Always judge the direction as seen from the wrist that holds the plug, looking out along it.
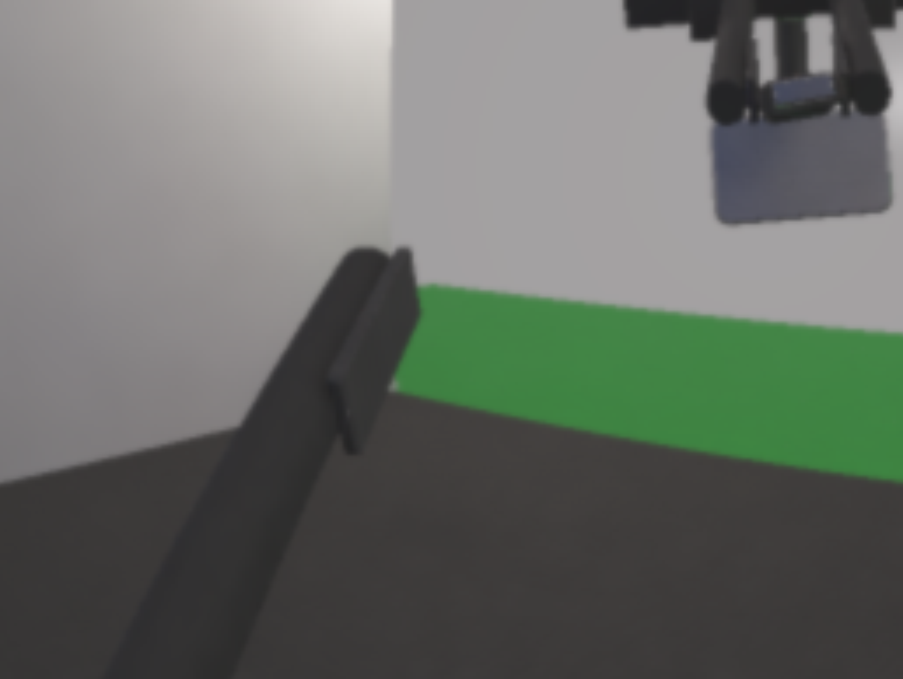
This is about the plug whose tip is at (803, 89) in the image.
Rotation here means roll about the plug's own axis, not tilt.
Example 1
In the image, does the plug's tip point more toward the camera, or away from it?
Toward
